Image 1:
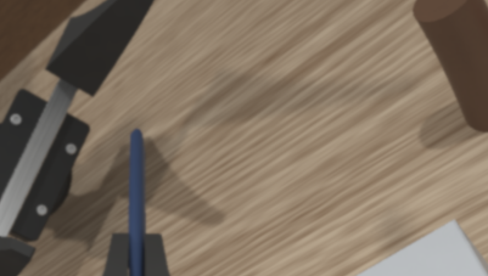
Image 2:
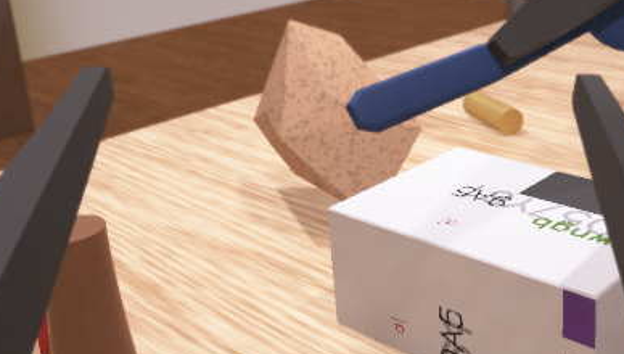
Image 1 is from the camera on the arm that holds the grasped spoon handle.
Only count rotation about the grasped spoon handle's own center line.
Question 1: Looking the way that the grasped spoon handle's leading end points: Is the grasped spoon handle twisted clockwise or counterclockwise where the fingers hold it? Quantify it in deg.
7° counterclockwise

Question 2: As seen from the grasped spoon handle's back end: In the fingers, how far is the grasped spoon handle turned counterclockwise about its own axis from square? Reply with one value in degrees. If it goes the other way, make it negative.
7
